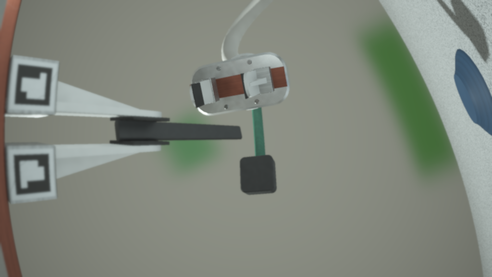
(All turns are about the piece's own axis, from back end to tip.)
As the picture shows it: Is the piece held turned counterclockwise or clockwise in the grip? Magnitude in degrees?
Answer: Counterclockwise, 15°
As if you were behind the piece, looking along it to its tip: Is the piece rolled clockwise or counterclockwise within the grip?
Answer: Counterclockwise
